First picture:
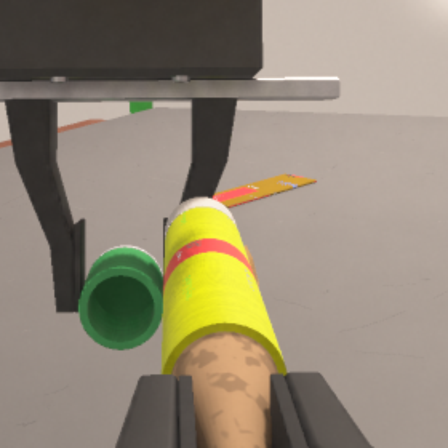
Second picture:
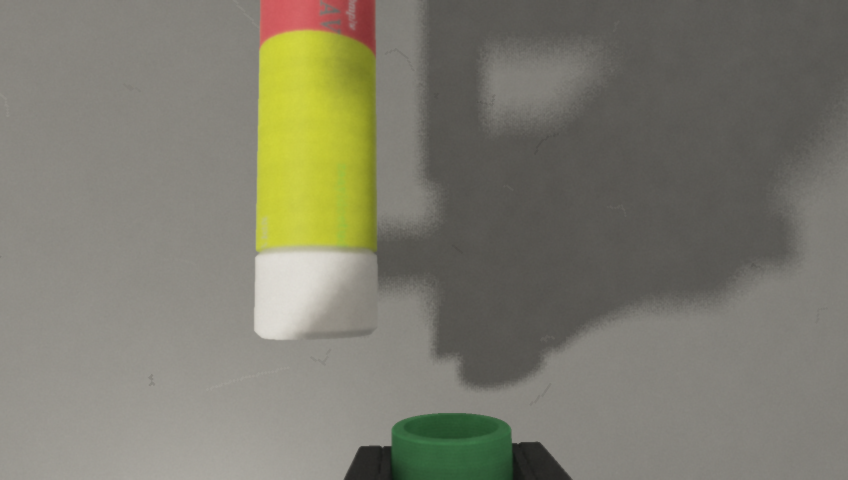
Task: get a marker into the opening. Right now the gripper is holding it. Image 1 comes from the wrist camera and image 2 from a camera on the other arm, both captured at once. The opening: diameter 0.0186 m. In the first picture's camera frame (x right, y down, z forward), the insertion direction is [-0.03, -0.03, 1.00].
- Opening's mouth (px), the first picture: [120, 308]
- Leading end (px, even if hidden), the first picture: [200, 232]
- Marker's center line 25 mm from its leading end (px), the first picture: [205, 258]
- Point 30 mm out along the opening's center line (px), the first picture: [113, 350]
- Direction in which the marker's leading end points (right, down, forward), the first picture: [-0.03, -0.03, 1.00]
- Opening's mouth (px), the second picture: [450, 425]
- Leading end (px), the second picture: [317, 335]
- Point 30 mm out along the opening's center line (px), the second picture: [447, 272]
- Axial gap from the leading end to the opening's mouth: 1.98 cm
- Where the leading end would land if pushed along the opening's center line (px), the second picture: [316, 473]
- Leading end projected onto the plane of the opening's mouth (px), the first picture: [198, 215]
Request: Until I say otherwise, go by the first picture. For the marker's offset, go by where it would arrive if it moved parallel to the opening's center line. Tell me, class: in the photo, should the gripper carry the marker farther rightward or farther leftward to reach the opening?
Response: It should carry it farther leftward.
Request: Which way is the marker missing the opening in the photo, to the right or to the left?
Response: It's missing it to the right.
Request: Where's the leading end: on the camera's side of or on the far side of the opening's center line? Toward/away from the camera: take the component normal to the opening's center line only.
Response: Camera's side
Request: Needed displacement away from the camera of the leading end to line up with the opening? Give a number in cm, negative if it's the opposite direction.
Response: 2.68
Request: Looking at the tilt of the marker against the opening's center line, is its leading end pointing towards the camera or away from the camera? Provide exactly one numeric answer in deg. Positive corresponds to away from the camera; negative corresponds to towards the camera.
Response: 0
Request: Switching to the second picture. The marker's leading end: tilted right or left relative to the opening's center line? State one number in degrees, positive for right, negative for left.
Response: 0
